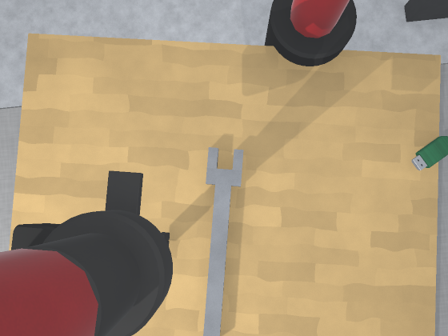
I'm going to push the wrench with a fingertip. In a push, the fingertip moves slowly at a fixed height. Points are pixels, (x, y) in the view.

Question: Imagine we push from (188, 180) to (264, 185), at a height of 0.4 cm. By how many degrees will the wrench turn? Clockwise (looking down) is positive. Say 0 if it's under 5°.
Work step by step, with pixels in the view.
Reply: In the view, it goes mostly right.
The center of mass is at (219, 235).
The push's line passes above the center of mass.
Pushing right, above the center of mass, turns it clockwise.
Answer: 32
